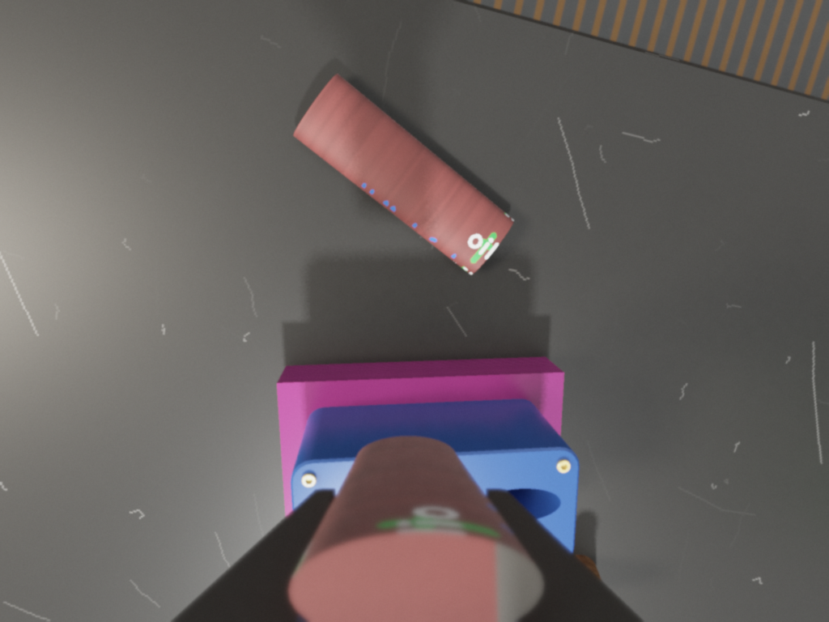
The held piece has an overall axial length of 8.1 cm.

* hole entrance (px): (518, 505)
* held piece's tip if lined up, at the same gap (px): (530, 529)
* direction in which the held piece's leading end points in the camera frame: [-0.04, 0.13, 0.99]
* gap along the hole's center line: 11.3 mm
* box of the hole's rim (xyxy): [476, 488, 560, 522]
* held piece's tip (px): (406, 456)
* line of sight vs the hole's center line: 37°

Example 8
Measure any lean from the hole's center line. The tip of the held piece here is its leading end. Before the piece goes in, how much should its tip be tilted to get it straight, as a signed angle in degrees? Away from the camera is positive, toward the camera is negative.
-19°

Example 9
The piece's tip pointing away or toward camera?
away
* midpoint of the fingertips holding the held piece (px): (410, 498)
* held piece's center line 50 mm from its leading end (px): (410, 507)

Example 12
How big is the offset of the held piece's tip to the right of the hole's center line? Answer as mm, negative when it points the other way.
-25.0

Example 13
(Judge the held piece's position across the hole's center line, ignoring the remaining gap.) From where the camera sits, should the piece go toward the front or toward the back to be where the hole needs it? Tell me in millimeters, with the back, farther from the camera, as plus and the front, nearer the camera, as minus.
+33.5 mm

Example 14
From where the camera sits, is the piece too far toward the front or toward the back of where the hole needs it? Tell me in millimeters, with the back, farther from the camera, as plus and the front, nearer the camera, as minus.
-33.5 mm
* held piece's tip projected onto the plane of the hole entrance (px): (403, 437)

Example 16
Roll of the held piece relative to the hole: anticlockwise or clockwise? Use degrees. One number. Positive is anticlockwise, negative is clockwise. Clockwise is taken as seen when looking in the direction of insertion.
-1
